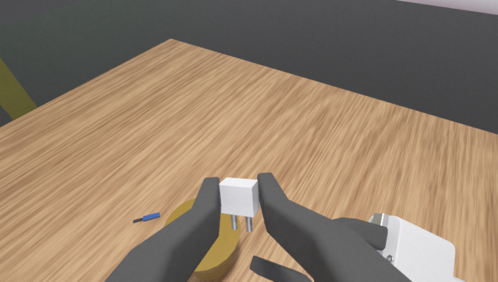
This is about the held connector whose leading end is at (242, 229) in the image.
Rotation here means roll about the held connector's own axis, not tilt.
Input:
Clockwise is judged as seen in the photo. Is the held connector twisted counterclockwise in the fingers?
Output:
no
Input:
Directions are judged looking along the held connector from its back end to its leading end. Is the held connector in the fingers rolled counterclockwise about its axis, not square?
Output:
no
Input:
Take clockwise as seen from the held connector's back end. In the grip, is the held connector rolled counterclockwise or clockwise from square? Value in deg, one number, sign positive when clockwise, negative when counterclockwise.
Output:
24.0
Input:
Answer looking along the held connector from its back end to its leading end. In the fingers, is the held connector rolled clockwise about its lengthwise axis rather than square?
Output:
yes
